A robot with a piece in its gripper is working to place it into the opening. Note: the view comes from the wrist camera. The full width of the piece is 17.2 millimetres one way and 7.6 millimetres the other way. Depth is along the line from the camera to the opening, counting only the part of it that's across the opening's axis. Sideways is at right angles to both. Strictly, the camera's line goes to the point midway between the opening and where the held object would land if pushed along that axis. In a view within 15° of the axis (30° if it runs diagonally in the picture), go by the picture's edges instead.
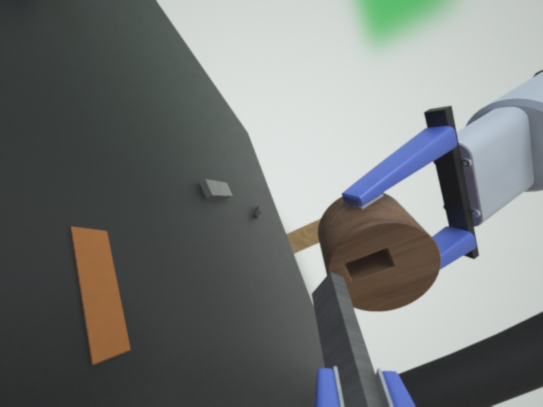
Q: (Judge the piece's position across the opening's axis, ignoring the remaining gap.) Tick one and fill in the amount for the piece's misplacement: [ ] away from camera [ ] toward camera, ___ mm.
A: Away from camera, 3.4 mm
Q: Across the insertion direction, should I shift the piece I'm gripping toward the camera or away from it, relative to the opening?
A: I should shift it toward the camera.
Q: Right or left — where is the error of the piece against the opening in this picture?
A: Left
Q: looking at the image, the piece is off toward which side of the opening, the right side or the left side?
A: the left side
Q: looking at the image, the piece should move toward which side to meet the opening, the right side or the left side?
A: the right side
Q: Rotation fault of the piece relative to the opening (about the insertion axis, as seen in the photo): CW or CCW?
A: CCW
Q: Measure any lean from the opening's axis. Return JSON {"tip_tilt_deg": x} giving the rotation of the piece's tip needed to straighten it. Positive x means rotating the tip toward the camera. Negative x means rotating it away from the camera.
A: {"tip_tilt_deg": -7}
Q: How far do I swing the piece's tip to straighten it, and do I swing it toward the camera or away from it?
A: 7°, away from the camera
